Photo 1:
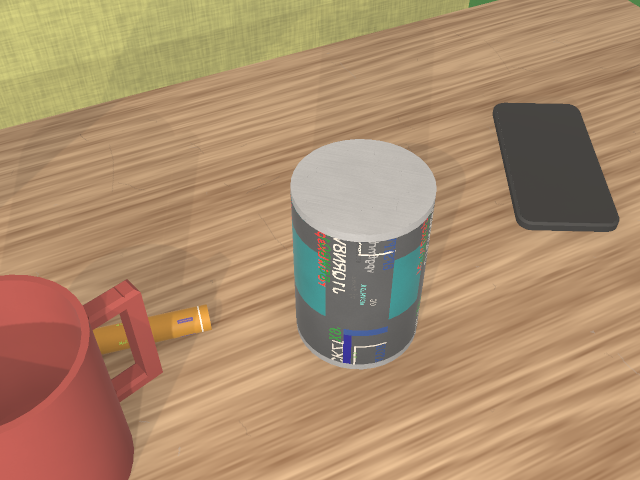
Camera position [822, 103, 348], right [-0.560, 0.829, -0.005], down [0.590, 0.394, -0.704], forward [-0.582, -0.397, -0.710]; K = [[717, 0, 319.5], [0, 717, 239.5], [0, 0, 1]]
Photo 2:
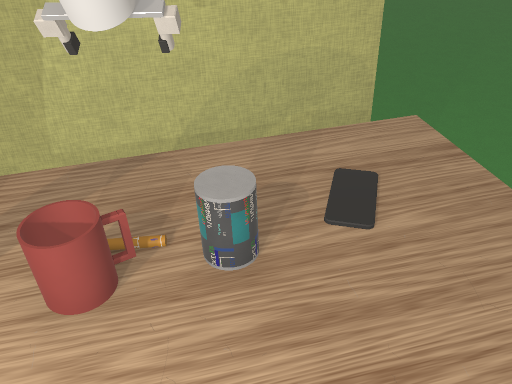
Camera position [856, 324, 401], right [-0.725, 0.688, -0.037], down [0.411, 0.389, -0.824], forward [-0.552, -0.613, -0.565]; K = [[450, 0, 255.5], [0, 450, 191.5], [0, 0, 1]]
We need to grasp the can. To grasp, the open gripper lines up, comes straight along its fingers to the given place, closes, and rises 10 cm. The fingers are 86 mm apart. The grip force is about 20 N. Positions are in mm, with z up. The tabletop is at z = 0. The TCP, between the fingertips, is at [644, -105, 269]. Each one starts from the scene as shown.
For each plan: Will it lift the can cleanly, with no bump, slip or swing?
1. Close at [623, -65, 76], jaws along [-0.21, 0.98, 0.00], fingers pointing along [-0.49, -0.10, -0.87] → No.
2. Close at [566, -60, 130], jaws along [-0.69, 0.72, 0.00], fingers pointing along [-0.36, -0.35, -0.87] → No.
